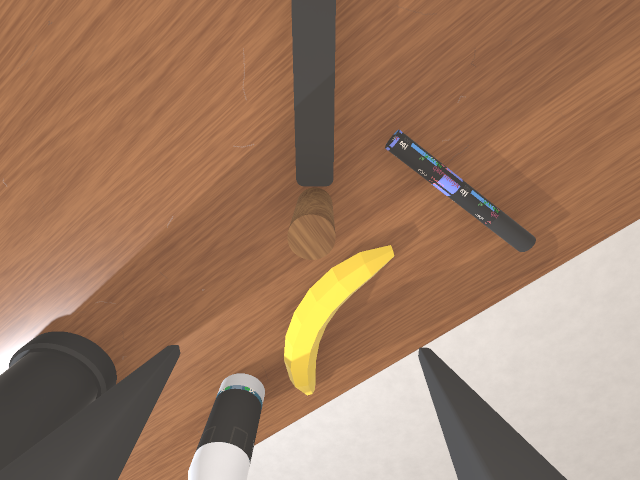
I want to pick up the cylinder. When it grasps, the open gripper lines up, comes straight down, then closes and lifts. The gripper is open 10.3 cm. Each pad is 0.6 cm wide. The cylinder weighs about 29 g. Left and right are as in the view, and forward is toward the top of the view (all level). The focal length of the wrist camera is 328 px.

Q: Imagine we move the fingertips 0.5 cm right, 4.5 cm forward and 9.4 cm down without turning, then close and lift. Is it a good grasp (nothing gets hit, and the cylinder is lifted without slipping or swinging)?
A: No.

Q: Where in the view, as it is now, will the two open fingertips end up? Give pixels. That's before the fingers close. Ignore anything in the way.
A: (236, 197) and (395, 198)

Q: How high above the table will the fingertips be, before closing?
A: 4.7 cm

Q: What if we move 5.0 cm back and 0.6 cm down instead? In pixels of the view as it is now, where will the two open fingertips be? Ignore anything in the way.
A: (199, 421) and (404, 423)
